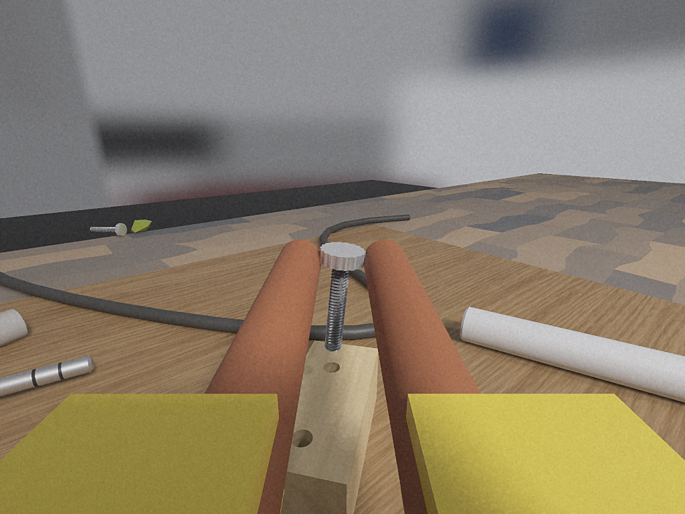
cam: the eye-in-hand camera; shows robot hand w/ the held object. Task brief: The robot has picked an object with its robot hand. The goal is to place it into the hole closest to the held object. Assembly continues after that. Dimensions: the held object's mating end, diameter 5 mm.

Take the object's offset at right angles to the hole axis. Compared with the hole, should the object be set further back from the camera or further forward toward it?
Further back
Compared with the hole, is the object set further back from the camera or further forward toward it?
Further forward
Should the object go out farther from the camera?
Yes
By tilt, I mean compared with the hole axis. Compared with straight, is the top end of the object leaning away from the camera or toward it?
Toward
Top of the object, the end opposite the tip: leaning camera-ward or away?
Camera-ward
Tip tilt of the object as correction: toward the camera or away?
As correction, the tip should be tilted 2° toward the camera.
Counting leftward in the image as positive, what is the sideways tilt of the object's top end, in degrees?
-6°
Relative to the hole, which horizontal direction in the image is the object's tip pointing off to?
Left
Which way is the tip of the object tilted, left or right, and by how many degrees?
Left, 6 degrees
